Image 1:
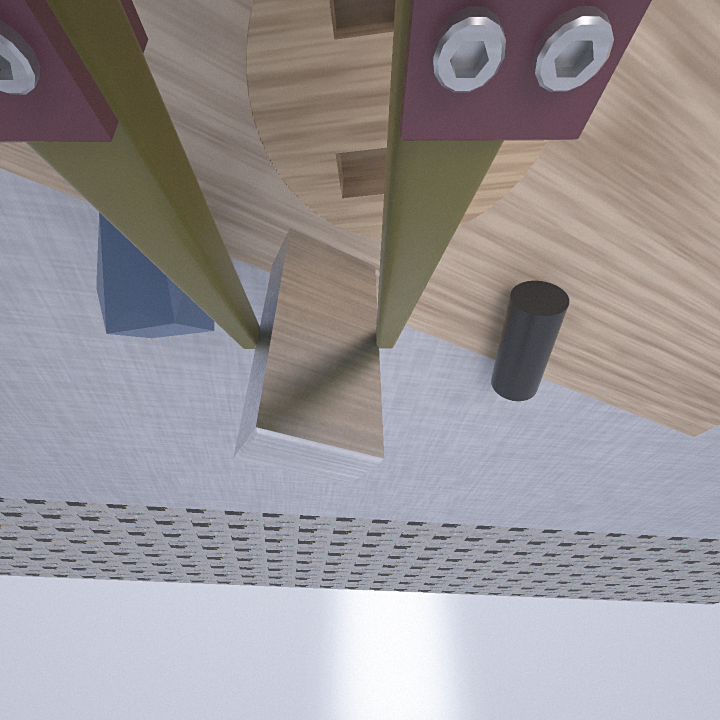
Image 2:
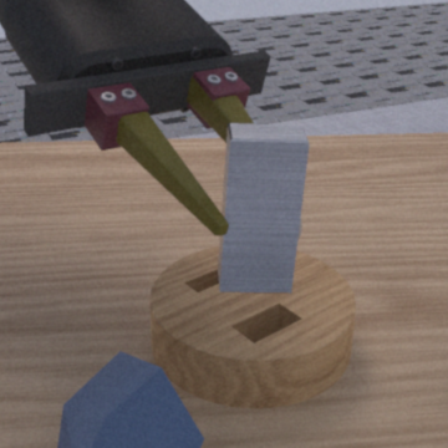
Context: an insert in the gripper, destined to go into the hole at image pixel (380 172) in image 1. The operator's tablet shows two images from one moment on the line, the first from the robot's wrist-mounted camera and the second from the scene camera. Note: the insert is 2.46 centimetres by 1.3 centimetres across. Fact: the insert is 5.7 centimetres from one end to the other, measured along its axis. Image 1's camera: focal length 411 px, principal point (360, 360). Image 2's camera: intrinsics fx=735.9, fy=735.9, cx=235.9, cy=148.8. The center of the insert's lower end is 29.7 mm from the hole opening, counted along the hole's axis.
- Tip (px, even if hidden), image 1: (323, 263)
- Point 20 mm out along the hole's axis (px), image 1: (382, 204)
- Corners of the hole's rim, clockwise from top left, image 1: (335, 153), (423, 143), (422, 189), (342, 198)
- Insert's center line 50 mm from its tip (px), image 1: (311, 426)
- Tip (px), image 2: (253, 282)
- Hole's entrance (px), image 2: (267, 322)
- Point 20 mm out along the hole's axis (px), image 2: (269, 278)
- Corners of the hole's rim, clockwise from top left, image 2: (230, 326), (279, 303), (302, 318), (254, 343)
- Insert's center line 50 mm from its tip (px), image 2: (265, 153)
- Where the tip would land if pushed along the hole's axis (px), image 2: (251, 352)
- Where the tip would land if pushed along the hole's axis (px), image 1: (329, 210)
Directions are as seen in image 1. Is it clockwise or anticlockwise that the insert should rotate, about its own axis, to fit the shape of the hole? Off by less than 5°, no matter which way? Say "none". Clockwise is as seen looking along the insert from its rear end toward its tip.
Anticlockwise
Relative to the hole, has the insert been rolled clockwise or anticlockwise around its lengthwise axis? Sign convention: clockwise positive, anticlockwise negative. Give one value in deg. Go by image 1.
35.5
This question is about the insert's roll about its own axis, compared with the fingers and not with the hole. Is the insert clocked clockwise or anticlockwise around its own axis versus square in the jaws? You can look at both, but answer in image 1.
Clockwise
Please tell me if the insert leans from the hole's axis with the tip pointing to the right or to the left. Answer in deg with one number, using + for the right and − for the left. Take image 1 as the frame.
-0.8
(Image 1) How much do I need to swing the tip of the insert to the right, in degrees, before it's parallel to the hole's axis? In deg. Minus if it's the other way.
0.8
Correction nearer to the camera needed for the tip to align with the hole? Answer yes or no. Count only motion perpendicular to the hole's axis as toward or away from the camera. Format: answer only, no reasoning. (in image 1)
Yes
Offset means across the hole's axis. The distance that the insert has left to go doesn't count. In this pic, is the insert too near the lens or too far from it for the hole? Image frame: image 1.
Too far
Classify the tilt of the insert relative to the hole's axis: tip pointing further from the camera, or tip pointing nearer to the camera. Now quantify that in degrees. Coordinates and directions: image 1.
Nearer, 3.7°
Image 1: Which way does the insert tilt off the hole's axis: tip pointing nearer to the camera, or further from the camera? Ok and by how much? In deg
Nearer, 3.7°
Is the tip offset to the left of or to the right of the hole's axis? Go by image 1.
Left
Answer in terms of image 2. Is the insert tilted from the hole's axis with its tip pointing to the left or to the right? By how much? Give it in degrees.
Left, 2.8°
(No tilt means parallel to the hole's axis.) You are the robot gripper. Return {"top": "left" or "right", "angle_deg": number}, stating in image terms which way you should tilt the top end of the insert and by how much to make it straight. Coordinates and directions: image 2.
{"top": "left", "angle_deg": 2.8}
